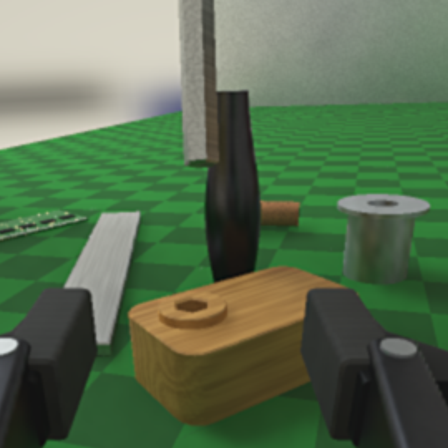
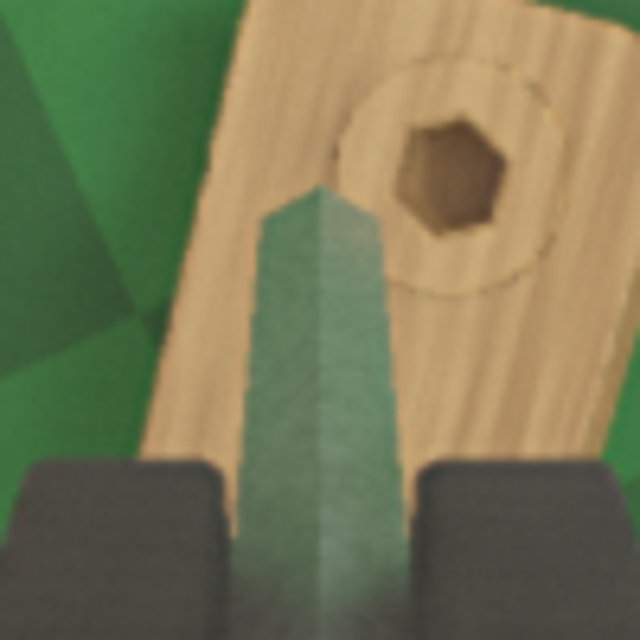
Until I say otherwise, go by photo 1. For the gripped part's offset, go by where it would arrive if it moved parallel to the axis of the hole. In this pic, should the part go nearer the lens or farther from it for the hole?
Nearer

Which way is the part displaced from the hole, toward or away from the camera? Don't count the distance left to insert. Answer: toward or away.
away

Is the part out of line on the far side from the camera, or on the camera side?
On the far side from the camera, 2 mm.

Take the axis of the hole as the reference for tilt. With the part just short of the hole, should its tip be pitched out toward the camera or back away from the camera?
Back away from the camera

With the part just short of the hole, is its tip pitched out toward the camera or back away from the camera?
Out toward the camera

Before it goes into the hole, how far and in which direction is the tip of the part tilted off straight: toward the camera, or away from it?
21° toward the camera

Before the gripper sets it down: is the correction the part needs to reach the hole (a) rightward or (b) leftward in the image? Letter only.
b
